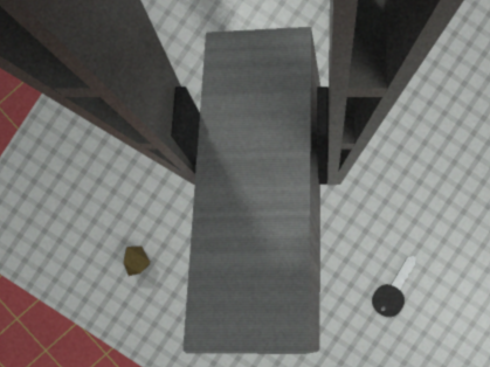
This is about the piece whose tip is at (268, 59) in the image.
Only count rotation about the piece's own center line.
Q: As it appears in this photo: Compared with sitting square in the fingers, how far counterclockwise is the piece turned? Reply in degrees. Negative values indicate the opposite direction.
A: +5

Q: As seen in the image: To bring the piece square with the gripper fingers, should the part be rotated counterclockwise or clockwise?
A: Clockwise

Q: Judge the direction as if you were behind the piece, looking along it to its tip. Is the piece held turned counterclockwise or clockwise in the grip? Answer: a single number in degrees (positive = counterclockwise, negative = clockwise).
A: +5

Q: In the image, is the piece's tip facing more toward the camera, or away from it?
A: Away

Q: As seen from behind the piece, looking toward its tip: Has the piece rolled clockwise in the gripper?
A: No
